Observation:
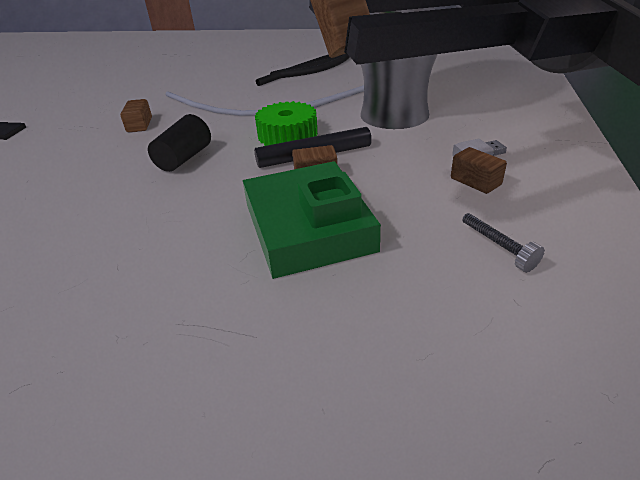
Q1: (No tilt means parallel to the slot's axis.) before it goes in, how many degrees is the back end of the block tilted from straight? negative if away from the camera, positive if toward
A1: -24.0°
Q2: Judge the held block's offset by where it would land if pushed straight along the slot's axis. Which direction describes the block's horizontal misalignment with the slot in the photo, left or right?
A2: Right
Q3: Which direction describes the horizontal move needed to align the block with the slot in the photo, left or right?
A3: Left
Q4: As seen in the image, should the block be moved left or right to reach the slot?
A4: Left
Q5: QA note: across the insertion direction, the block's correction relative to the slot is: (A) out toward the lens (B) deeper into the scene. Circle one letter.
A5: A
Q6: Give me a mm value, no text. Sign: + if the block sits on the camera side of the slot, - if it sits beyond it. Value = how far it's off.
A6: -5
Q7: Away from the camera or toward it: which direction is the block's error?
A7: Away from the camera.
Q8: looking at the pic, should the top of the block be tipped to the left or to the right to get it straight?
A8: right
